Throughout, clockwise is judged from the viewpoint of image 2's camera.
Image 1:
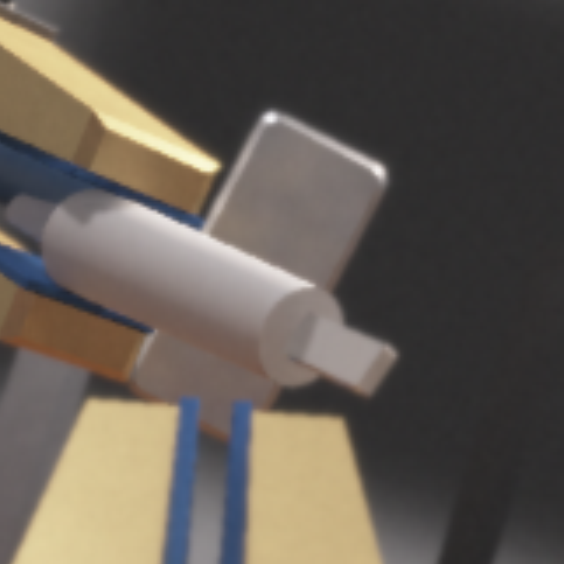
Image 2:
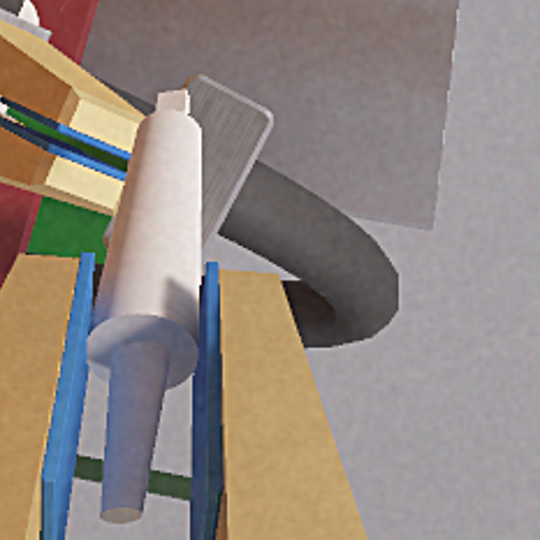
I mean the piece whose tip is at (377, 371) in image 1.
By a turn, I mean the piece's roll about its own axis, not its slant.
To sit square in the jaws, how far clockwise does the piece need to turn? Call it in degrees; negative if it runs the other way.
16.3

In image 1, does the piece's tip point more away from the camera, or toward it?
Toward
